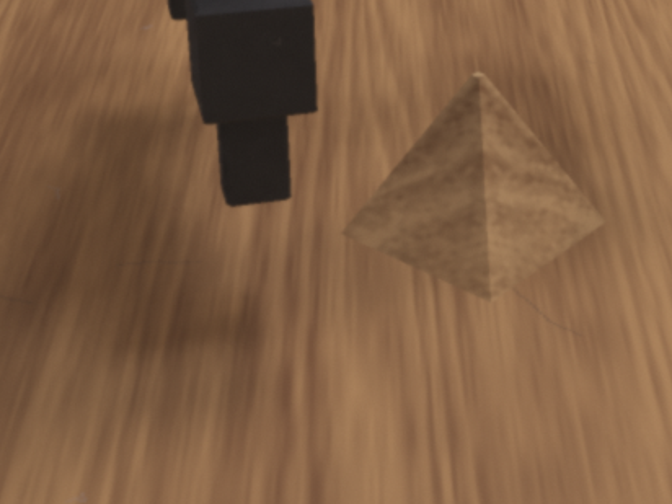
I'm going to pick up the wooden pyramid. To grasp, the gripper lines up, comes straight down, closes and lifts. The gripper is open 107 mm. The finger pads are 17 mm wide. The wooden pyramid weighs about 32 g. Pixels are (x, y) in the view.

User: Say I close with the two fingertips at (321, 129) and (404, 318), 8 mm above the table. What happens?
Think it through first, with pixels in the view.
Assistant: Way in: clear.
The fingers overlap it by 9 mm from their tips.
They meet a corner or a slope.
That's too steep for friction to hold.
Answer: It slips out of the fingers as they lift.
